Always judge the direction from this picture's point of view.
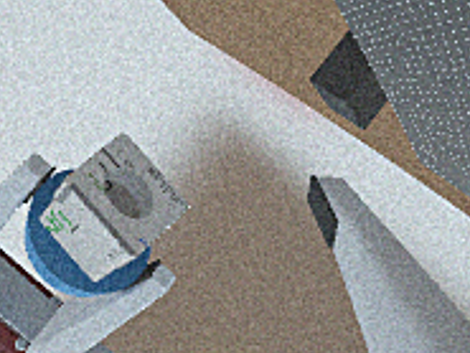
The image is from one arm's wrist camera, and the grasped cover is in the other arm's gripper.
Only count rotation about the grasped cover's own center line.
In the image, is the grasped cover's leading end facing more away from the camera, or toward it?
toward

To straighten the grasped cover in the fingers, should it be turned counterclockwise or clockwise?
counterclockwise

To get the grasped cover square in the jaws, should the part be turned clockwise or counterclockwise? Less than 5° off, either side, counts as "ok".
counterclockwise
